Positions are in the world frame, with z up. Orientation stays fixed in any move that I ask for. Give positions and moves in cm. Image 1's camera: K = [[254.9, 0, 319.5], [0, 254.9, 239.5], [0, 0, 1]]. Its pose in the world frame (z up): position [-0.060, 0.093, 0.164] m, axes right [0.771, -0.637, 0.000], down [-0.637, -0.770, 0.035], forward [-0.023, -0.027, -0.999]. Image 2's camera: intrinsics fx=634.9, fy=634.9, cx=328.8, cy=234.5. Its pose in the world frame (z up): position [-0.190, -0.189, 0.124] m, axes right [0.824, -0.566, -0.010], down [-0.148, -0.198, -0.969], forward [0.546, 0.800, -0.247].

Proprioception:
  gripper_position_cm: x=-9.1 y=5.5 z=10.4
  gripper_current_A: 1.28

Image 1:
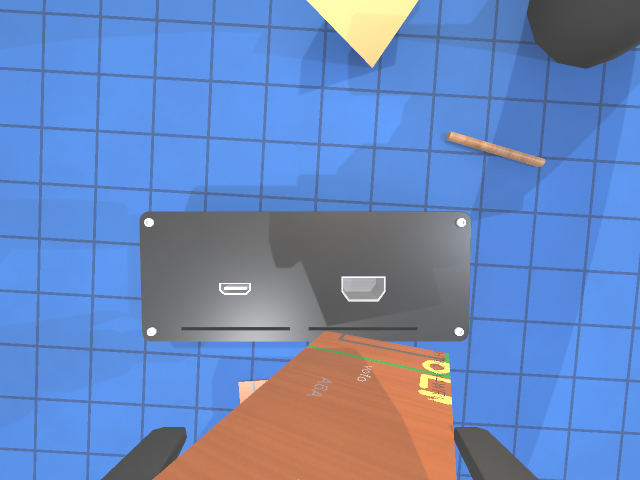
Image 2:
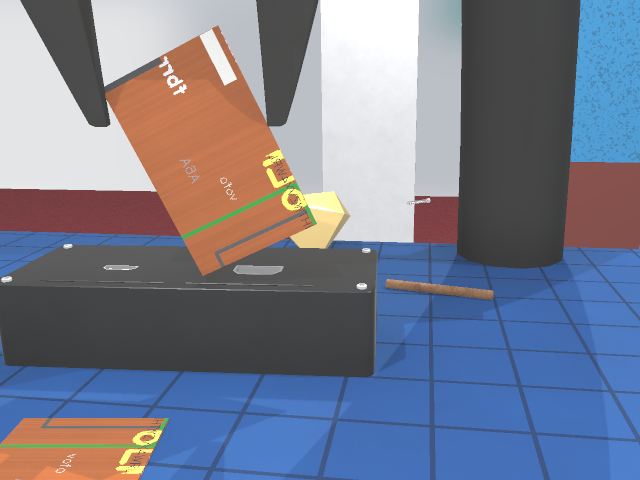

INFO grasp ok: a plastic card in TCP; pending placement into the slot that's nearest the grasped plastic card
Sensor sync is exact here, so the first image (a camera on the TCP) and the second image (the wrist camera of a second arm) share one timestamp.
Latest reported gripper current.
1.28 A

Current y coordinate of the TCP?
5.5 cm

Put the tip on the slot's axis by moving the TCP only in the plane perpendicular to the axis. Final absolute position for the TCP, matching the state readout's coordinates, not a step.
x=-9.5 y=5.8 z=10.4

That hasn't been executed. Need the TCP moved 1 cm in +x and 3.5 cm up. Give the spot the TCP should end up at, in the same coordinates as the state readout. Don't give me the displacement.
x=-8.1 y=5.5 z=13.9
